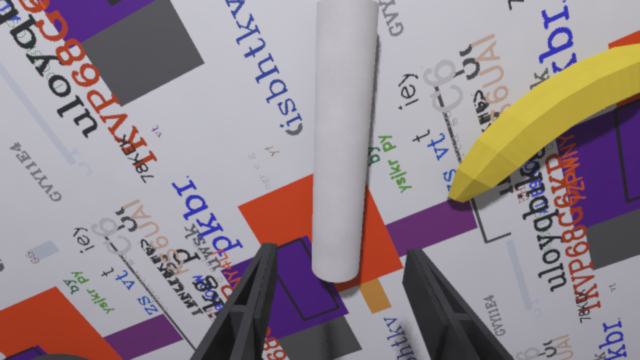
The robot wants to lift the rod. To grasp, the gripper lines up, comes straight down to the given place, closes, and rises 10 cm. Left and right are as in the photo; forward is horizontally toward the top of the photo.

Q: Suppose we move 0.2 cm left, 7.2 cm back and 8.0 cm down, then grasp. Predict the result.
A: The fingers miss it, and close on air.
